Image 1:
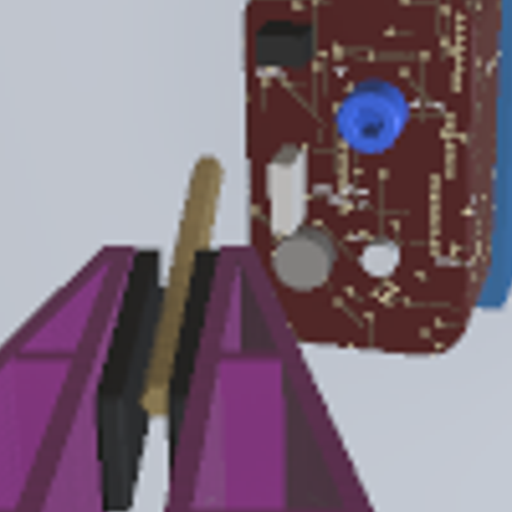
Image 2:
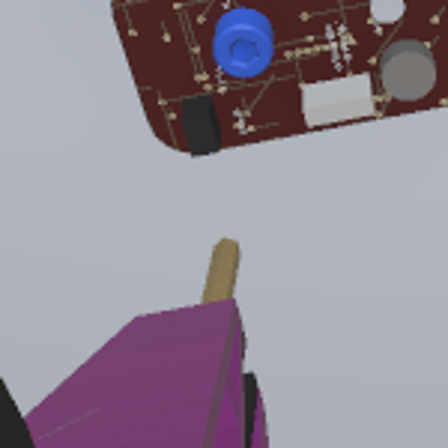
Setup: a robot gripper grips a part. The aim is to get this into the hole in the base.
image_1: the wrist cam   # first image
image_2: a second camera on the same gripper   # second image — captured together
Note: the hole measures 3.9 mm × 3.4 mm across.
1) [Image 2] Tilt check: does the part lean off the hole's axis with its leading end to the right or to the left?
Right
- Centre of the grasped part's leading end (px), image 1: [208, 169]

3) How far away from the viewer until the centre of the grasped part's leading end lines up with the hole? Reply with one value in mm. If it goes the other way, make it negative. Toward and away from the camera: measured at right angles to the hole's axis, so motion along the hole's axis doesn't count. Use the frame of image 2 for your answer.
-12.1

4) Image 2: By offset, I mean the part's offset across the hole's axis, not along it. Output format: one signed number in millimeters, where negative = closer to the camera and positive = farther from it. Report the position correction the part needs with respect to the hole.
-12.1
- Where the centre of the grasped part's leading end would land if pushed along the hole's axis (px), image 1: [280, 84]
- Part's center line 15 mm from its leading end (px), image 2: [217, 298]
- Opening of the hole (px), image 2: [243, 53]
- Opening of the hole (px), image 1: [366, 123]

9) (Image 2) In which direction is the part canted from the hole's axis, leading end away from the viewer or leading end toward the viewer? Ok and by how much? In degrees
Away, 13.2°

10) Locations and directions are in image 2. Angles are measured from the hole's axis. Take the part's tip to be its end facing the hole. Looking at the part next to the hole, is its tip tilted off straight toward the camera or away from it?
Its tip is tilted off away from the camera.
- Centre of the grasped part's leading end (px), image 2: [227, 249]
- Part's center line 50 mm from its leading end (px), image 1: [161, 392]
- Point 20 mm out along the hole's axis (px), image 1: [327, 182]
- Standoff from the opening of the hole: 29.3 mm

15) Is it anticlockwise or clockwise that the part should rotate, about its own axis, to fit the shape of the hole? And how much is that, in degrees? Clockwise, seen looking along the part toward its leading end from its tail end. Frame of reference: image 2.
Unclear from this view: somewhere between 17.0° clockwise and 14.0° anticlockwise. I'd look again from closer, or from another side.
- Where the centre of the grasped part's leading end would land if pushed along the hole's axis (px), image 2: [233, 128]
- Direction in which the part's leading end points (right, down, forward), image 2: [0.00, -0.43, 0.90]

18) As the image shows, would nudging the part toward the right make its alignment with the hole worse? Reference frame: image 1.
No

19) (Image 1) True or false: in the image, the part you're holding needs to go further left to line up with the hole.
False
